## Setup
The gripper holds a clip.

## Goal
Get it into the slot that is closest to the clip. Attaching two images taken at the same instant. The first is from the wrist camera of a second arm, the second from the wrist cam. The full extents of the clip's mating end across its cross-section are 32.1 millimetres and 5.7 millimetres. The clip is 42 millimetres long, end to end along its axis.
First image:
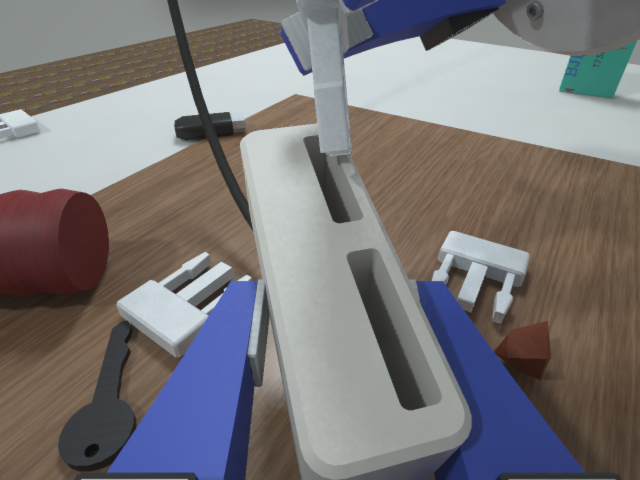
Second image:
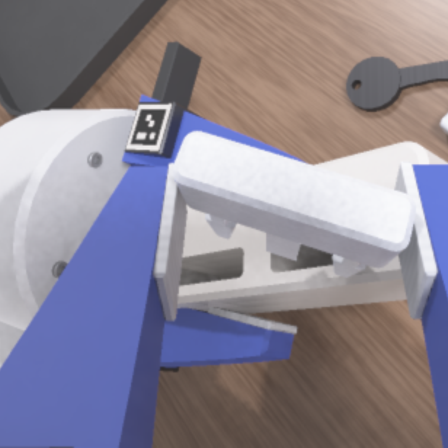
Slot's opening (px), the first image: [330, 174]
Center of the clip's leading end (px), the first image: [338, 153]
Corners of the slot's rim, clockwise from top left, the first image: [301, 137], [327, 133], [365, 219], [334, 224]
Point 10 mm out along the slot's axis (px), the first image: [332, 140]
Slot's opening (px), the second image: [330, 248]
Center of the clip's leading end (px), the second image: [285, 243]
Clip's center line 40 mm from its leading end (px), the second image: [292, 191]
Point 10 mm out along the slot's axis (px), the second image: [302, 239]
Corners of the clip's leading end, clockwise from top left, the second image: [224, 209], [355, 251], [348, 278], [215, 235]
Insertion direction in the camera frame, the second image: [0.65, 0.35, 0.68]
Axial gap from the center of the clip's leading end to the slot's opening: 10 mm
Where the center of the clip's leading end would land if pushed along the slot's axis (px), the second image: [312, 251]
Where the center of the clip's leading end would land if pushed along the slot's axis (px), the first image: [336, 186]

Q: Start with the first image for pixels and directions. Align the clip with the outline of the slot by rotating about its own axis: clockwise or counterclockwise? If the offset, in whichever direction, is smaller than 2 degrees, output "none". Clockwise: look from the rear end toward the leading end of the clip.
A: Counterclockwise

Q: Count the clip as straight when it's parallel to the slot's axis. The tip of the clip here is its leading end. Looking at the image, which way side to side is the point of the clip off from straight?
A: Right

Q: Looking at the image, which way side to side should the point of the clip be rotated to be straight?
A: Left

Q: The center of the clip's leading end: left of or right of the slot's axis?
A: Right

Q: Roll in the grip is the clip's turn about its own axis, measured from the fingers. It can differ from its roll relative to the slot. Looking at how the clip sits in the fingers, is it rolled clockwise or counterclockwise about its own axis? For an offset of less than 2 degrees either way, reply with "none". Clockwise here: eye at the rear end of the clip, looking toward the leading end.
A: Clockwise

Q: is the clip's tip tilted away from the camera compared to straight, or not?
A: no

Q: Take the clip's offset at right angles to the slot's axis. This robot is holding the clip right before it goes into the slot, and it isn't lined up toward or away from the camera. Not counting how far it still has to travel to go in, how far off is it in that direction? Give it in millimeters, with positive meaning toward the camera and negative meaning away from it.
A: +4 mm

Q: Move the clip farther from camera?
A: Yes
